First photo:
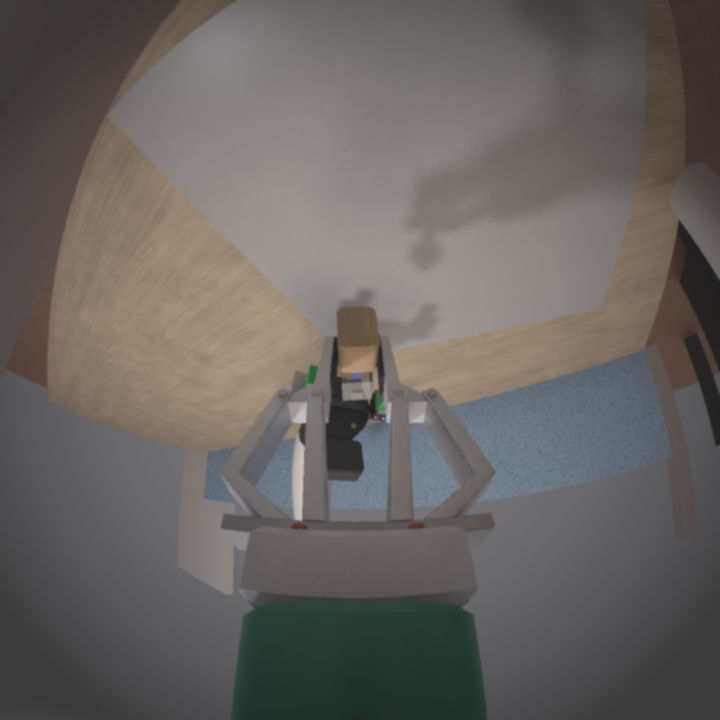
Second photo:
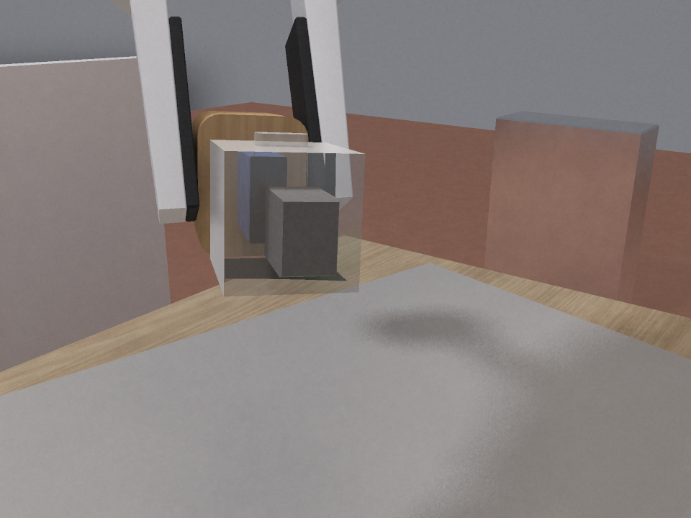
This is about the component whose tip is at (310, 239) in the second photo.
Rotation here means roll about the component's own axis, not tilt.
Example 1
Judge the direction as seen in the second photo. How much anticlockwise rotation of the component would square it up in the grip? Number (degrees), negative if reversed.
4
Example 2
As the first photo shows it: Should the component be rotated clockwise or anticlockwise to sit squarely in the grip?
Clockwise
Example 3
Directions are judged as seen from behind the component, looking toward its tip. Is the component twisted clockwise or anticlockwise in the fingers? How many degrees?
Anticlockwise, 4°
